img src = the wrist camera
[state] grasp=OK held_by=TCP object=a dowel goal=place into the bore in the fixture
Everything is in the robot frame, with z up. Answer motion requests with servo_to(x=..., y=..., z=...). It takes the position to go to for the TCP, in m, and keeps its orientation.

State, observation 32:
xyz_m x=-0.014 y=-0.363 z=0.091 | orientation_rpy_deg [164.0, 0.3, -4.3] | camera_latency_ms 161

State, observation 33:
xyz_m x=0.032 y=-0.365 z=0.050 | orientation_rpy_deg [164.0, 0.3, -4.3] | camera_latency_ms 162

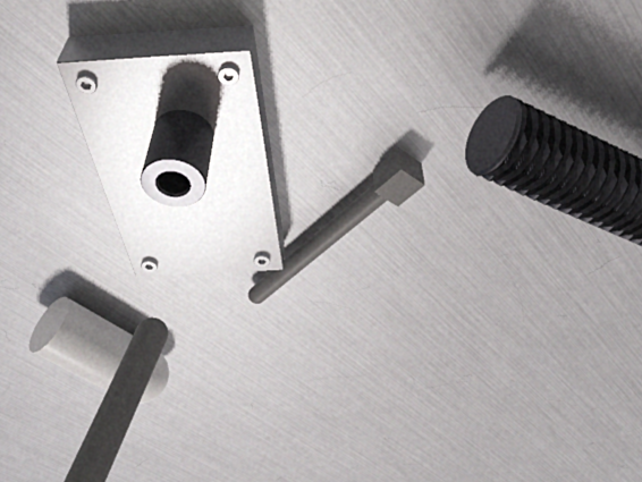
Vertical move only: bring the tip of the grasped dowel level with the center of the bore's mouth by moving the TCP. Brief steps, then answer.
Now at x=0.032 y=-0.365 z=0.050
Move by x=0.000 y=0.000 z=-0.037
x: 0.032 + 0.000 = 0.032
y: -0.365 + 0.000 = -0.365
z: 0.050 - 0.037 = 0.013
Final answer: servo_to(x=0.032, y=-0.365, z=0.013)

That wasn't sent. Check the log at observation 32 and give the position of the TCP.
x=-0.014 y=-0.363 z=0.091
